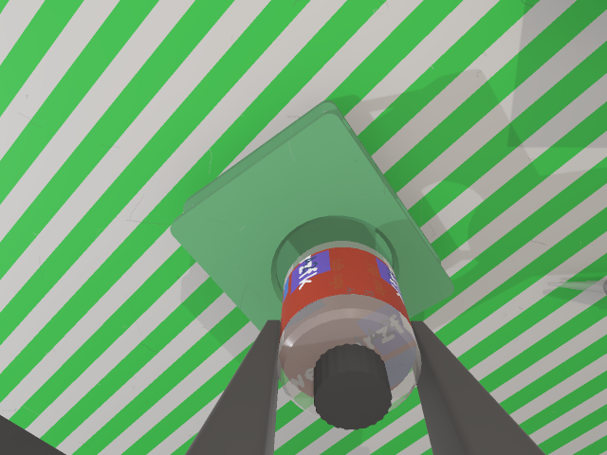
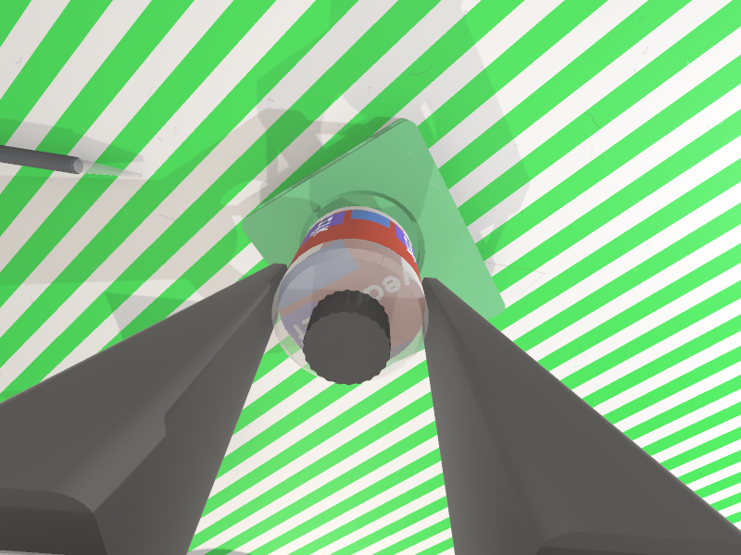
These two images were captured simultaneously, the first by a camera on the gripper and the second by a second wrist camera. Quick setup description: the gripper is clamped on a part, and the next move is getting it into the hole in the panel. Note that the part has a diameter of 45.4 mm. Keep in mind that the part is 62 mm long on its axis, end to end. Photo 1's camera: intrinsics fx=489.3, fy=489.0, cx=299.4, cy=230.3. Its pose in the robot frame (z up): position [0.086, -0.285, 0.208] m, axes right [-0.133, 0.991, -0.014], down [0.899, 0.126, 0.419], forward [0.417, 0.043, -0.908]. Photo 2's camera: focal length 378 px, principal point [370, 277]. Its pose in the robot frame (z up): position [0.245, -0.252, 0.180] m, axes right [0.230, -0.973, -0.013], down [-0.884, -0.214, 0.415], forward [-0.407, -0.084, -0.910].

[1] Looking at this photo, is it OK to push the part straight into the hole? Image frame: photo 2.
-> Yes. It's lined up and straight, so push it straight in.
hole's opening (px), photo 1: [334, 274]
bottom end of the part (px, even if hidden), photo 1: [339, 288]
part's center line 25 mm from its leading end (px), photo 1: [344, 325]
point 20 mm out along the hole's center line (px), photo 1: [337, 300]
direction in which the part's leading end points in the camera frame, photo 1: [0.01, -0.42, 0.91]
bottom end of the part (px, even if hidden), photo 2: [357, 260]
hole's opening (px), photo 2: [361, 253]
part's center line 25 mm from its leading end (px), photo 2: [354, 287]
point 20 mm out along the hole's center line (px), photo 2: [360, 272]
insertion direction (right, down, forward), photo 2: [0.01, -0.42, 0.91]
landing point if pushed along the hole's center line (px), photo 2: [358, 251]
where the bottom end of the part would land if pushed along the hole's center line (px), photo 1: [338, 276]
